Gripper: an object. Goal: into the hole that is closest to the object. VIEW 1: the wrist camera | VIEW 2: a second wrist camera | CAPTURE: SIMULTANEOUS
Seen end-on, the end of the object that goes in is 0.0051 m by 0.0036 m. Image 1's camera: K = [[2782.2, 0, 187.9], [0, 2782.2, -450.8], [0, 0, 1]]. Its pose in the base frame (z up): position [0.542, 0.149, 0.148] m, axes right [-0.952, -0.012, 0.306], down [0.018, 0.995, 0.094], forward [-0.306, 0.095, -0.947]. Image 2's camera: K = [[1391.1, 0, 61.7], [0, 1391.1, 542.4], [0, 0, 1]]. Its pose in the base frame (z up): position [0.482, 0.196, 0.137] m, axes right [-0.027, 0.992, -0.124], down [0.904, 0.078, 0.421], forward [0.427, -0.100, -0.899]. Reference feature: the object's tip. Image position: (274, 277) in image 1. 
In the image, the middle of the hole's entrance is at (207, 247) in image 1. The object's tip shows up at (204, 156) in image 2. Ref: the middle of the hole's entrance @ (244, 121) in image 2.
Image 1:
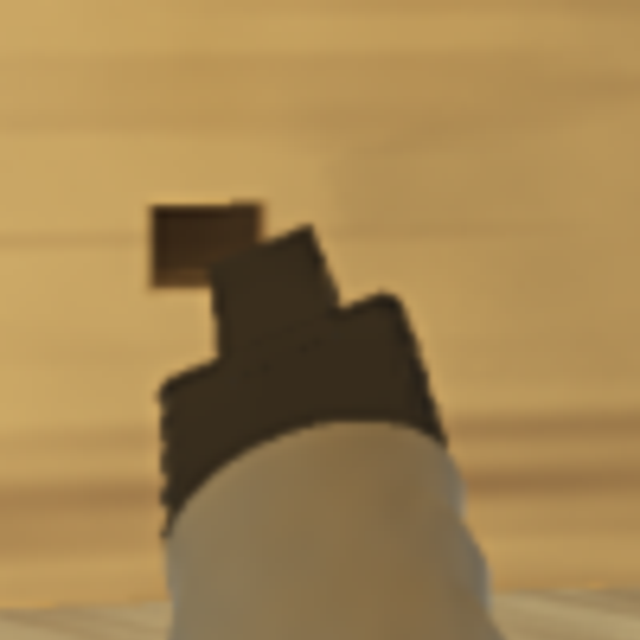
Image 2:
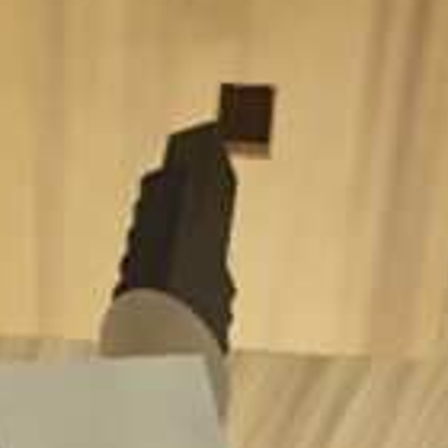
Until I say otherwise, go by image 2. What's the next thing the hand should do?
Tilt the object's rear end 4.5° toward the viewer, pivoting on its leading end. Turn it 22.6° clockwise, as seen from its rear end. Shift the object 2.9 mm to the right and 1.7 mm away from the viewer. Then guide it straight in.
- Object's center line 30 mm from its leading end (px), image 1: (317, 556)
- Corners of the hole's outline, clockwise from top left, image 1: (150, 206), (265, 204), (264, 287), (149, 290)
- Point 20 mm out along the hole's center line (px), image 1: (256, 407)
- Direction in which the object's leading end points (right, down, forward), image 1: [-0.02, -0.06, 1.00]
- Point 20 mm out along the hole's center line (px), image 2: (237, 226)
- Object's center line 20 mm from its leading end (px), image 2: (177, 300)
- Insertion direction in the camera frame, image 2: [0.13, -0.60, 0.79]
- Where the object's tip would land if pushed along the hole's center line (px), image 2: (211, 98)
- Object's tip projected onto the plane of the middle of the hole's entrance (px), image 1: (243, 191)
